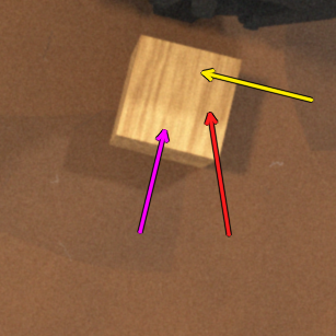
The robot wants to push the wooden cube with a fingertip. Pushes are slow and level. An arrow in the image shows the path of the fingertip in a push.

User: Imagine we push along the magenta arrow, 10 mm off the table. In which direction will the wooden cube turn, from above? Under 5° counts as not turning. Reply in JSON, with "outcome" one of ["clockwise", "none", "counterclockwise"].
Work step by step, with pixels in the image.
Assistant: The push goes from (140, 232) to (164, 131).
In the image, it goes mostly up.
The center of mass is at (172, 104).
The push's line passes through the center of mass.
Pushing up, through the center of mass, slides it with almost no turn.
Answer: {"outcome": "none"}
